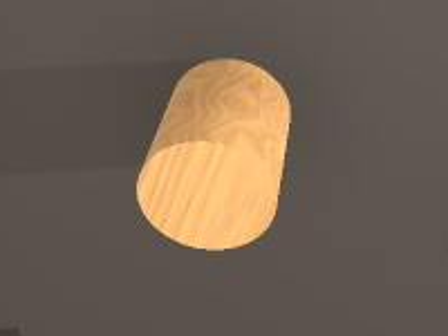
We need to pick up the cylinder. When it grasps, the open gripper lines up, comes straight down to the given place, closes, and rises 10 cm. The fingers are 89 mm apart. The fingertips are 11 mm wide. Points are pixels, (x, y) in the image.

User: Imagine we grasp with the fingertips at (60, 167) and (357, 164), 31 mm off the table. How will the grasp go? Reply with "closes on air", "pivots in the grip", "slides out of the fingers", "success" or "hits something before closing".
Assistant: success
